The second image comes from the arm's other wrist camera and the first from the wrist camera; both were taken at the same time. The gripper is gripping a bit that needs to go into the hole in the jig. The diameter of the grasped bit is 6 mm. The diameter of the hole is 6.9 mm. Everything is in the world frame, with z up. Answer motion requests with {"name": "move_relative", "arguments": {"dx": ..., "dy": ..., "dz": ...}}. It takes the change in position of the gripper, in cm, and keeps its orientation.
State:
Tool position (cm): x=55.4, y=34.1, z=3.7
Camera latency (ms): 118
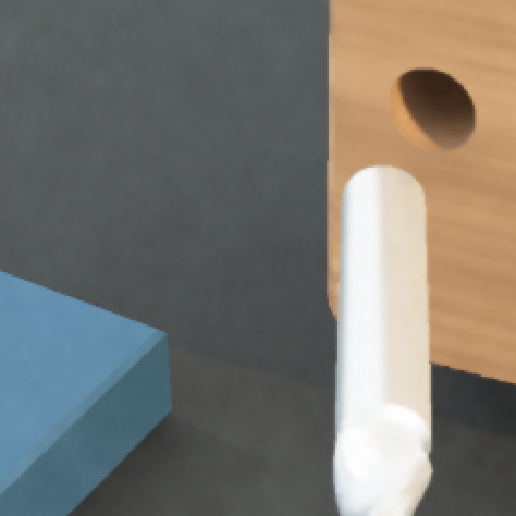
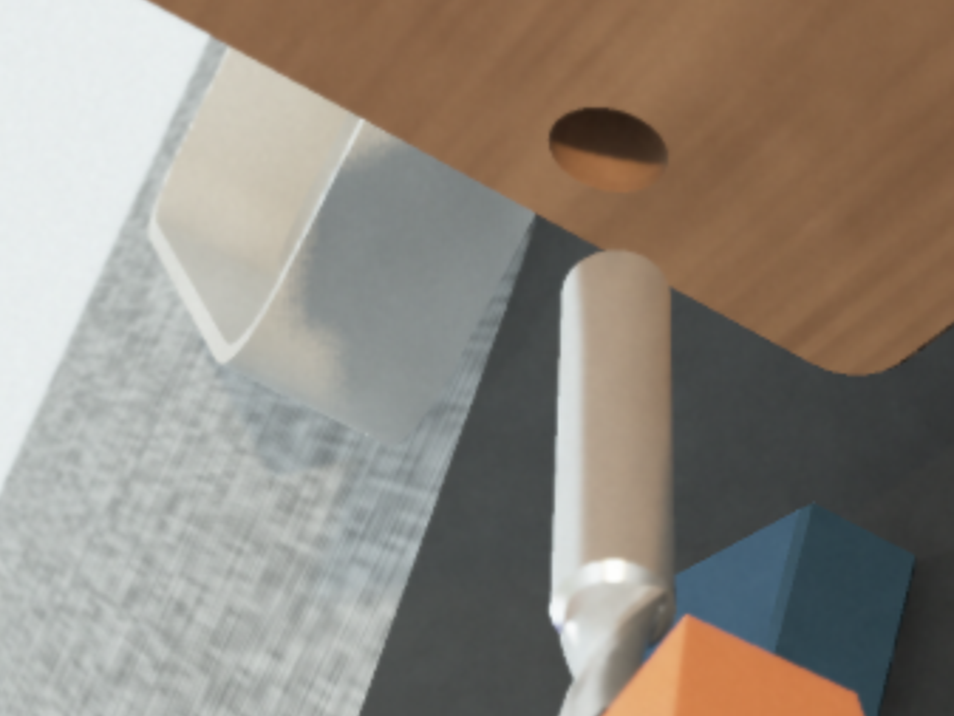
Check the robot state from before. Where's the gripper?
x=55.4, y=34.1, z=3.7

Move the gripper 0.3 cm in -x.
{"name": "move_relative", "arguments": {"dx": -0.3, "dy": 0.0, "dz": 0.0}}
